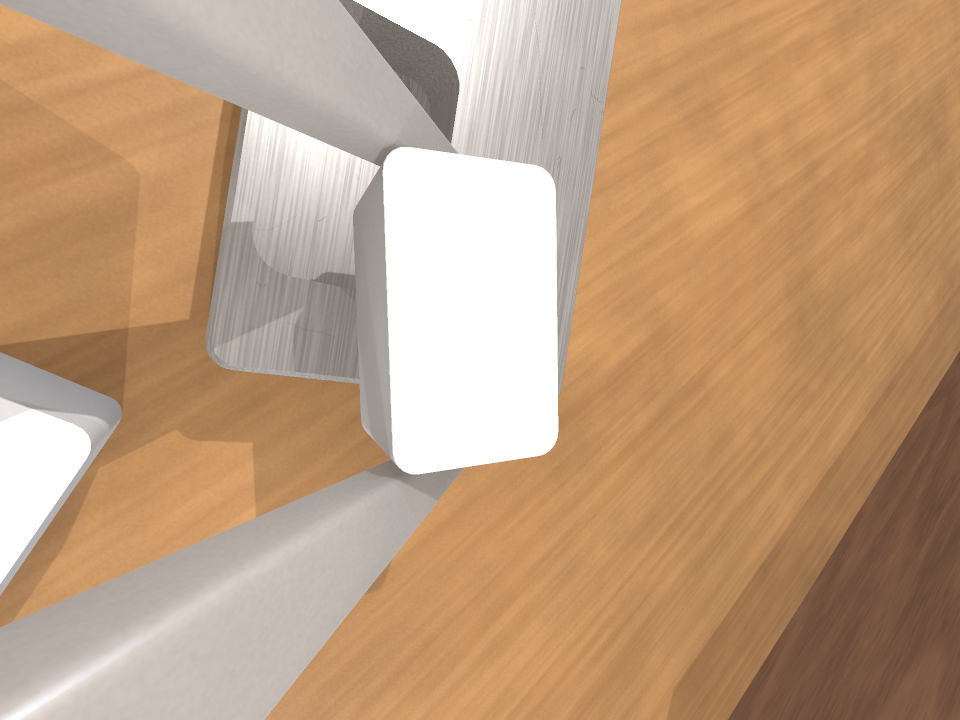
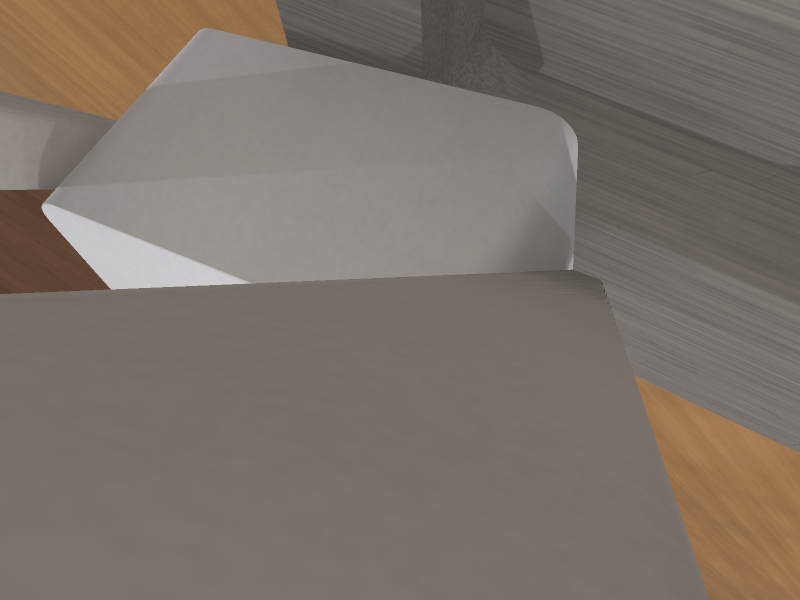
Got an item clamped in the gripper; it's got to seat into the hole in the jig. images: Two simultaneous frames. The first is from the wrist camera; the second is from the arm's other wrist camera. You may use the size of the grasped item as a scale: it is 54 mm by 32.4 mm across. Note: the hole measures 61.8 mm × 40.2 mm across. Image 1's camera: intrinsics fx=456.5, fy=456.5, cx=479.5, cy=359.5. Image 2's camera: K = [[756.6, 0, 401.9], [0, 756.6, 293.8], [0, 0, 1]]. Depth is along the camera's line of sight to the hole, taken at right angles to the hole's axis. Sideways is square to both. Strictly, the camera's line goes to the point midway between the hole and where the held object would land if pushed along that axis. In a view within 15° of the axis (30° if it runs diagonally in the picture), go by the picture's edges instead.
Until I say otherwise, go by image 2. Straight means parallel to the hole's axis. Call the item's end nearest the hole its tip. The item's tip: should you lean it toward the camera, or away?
toward
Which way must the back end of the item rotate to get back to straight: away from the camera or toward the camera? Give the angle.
Away from the camera, 7°
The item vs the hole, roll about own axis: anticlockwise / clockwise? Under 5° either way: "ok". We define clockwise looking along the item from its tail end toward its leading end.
anticlockwise
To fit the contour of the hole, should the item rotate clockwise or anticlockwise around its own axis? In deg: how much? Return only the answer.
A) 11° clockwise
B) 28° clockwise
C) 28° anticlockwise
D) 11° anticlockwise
A
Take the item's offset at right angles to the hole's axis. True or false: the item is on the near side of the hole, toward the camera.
False
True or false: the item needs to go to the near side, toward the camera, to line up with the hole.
True
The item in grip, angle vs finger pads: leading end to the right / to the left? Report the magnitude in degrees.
2° left
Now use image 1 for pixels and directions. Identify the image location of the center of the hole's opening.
(366, 153)
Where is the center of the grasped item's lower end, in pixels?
(426, 319)
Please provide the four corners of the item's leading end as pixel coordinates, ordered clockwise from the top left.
(352, 196), (485, 209), (490, 423), (361, 438)
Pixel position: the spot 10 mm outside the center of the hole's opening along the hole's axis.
(380, 137)
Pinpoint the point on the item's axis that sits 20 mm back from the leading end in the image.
(456, 316)
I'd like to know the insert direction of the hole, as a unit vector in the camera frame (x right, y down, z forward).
[-0.50, -0.08, 0.86]
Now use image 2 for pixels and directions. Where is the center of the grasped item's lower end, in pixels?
(385, 157)
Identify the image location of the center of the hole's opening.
(683, 152)
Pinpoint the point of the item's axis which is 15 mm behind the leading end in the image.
(330, 240)
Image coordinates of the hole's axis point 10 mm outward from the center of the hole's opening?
(648, 228)
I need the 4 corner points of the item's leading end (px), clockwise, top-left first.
(187, 21), (579, 116), (572, 284), (264, 183)
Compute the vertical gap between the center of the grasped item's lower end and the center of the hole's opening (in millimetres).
5
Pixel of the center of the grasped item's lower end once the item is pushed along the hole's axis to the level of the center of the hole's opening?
(401, 131)
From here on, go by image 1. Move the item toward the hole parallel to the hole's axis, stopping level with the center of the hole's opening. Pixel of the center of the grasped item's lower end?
(418, 319)
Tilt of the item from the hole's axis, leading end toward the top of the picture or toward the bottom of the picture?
down
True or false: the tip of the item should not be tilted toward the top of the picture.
False
